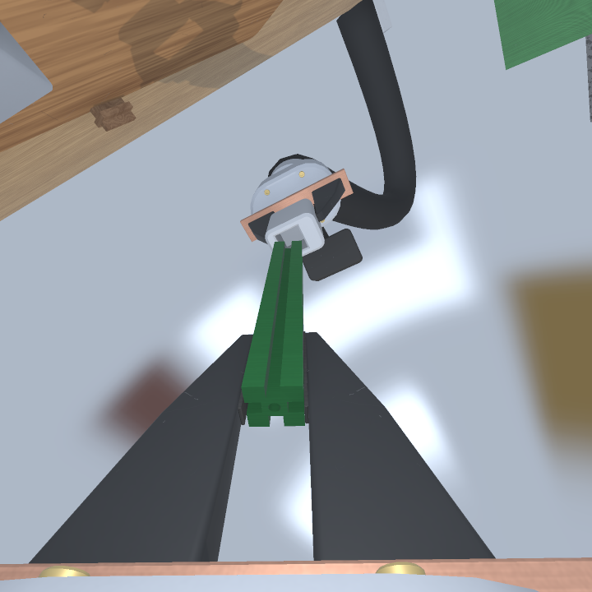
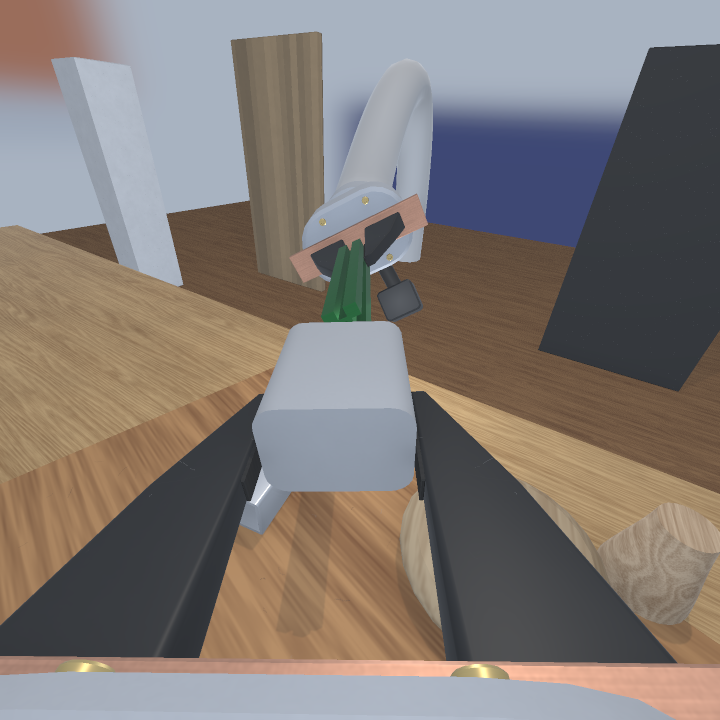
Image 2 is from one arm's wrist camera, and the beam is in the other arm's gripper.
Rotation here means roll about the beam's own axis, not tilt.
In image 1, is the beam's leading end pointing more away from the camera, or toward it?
away
